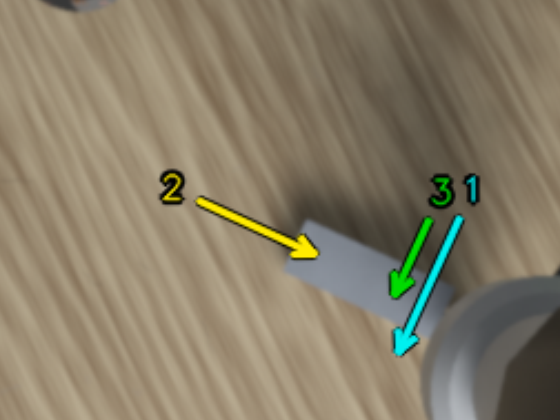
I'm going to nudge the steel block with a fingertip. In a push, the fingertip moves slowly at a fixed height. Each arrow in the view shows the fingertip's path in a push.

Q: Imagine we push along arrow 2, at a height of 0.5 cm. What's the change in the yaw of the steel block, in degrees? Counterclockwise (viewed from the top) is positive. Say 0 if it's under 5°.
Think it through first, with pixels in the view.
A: The push goes from [199, 201] to [313, 253].
In the view, it goes mostly right.
The center of mass is at [368, 279].
The push's line passes through the center of mass.
Pushing right, through the center of mass, slides it with almost no turn.
Answer: 0
